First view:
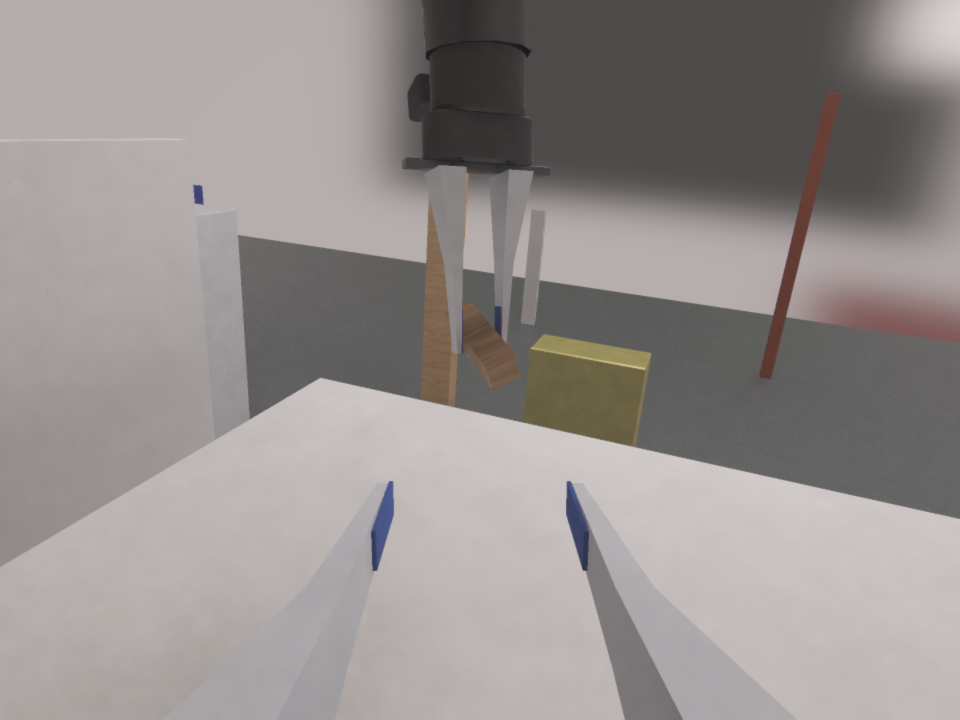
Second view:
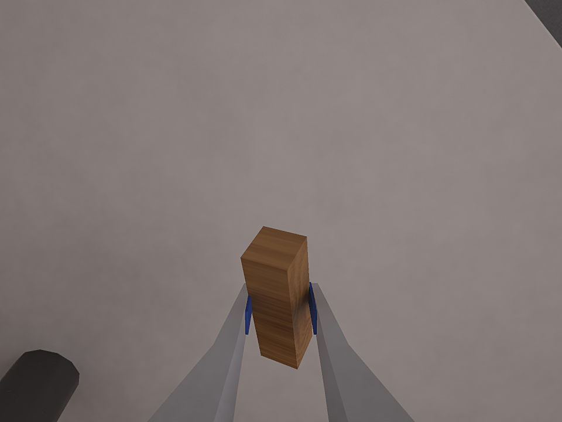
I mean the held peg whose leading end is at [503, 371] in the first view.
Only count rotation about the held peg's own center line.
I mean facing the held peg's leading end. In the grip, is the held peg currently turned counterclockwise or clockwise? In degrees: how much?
counterclockwise, 25 degrees
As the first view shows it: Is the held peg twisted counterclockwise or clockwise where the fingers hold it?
counterclockwise
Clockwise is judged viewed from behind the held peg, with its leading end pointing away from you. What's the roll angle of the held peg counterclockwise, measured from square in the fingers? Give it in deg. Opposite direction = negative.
-25
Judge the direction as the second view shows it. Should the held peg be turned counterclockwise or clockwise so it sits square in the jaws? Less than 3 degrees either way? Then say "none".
counterclockwise
